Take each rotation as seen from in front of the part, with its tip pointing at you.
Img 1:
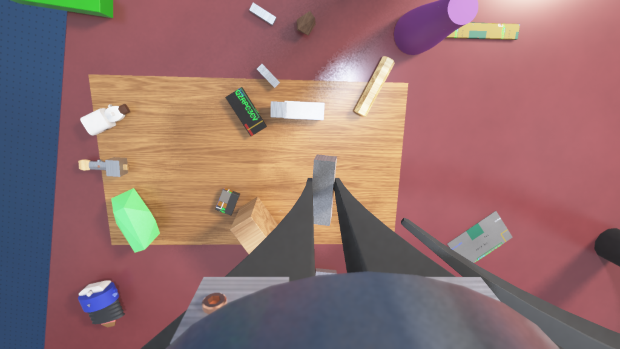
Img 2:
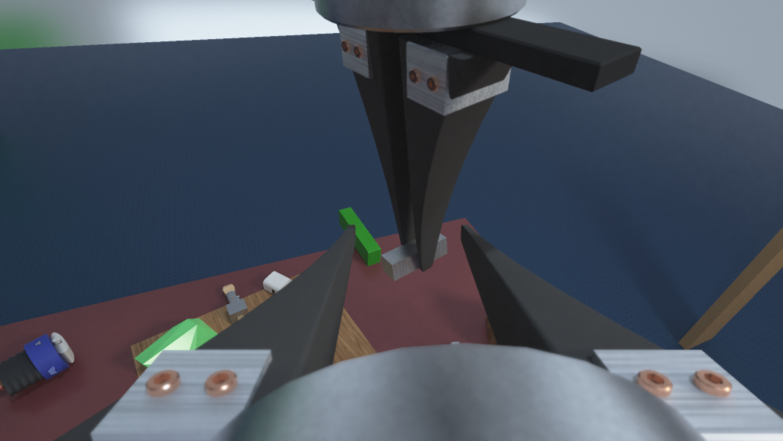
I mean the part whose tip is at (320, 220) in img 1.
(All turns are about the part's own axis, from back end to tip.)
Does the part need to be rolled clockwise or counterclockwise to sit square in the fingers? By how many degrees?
Clockwise, 9°
